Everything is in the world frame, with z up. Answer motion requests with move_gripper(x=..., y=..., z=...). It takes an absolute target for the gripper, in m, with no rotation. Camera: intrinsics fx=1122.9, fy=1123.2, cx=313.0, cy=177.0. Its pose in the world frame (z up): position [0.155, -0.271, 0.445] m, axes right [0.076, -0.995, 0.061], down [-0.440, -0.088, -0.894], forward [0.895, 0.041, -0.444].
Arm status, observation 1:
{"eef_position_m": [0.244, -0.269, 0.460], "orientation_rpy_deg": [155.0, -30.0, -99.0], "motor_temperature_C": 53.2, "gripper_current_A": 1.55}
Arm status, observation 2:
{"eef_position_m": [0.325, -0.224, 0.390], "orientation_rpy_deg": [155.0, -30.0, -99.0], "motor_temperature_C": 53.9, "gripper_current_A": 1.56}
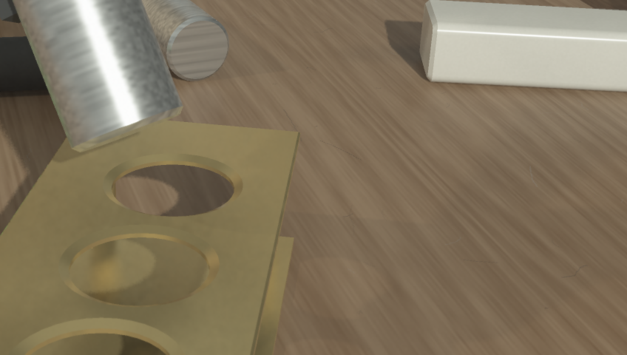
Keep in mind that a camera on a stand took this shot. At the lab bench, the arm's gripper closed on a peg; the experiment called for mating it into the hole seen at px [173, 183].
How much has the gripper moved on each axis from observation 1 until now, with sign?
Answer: [0.081, 0.045, -0.070]
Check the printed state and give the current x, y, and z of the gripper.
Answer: [0.325, -0.224, 0.390]
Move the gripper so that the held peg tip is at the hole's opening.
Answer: move_gripper(x=0.341, y=-0.228, z=0.373)
